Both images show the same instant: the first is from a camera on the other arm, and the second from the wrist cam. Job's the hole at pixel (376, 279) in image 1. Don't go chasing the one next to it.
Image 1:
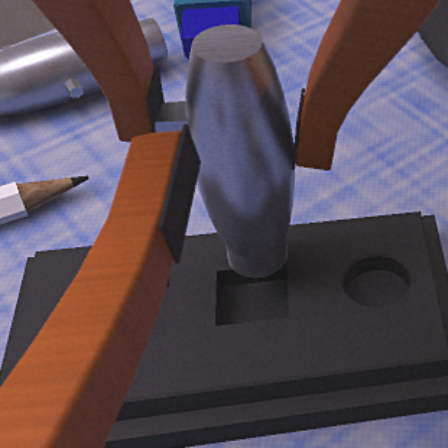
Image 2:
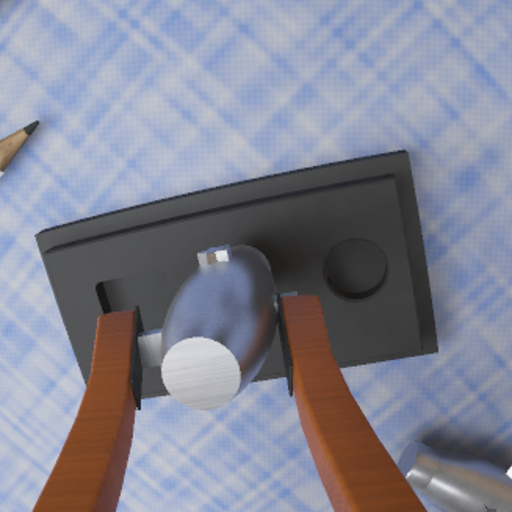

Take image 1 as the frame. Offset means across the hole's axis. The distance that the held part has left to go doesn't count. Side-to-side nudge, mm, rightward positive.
27.5 mm
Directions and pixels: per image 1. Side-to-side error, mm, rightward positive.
-27.5 mm
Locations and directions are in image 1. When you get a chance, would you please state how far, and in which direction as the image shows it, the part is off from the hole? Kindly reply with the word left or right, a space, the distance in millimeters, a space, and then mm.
left 27.5 mm
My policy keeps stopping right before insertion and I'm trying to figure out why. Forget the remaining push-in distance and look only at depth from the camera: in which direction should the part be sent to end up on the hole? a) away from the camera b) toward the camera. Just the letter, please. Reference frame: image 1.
b
